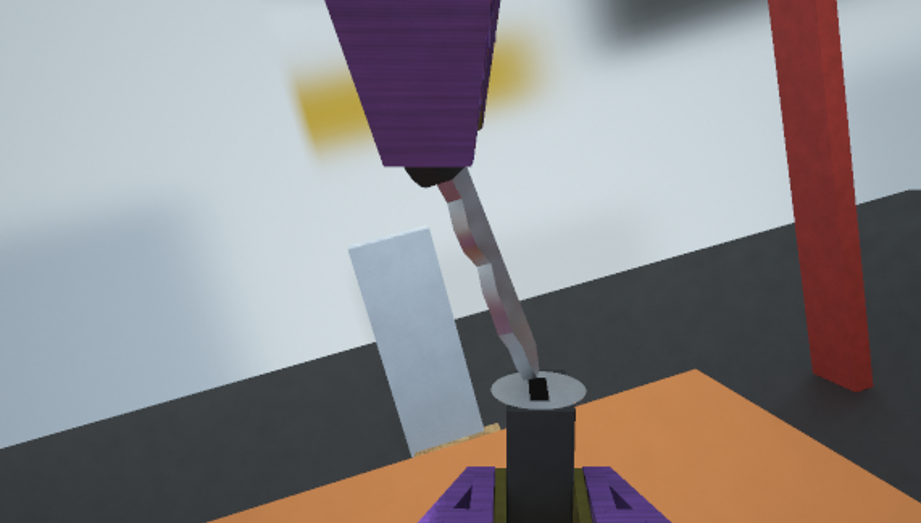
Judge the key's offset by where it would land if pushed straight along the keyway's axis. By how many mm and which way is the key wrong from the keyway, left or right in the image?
1 mm left

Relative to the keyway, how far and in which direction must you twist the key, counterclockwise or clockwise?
Twist it 13° counterclockwise.

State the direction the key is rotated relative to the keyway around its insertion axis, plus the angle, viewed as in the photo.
clockwise, 13°

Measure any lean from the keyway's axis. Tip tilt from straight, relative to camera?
10° away from the camera.

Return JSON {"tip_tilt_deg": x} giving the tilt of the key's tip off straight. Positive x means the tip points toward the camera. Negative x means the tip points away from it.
{"tip_tilt_deg": -10}

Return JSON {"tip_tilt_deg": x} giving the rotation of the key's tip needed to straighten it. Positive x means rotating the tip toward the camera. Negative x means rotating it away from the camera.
{"tip_tilt_deg": 10}

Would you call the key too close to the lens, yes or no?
No

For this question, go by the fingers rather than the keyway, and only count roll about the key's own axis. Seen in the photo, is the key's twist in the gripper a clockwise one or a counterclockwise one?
It's a clockwise twist.

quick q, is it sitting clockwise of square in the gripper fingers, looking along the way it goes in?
yes

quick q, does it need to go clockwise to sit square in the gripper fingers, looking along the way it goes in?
no

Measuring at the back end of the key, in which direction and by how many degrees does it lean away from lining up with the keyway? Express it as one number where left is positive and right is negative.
+19°

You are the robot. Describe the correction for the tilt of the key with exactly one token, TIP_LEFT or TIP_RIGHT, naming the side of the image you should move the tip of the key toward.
TIP_LEFT

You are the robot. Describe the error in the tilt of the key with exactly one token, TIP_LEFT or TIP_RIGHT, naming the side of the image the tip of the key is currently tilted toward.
TIP_RIGHT
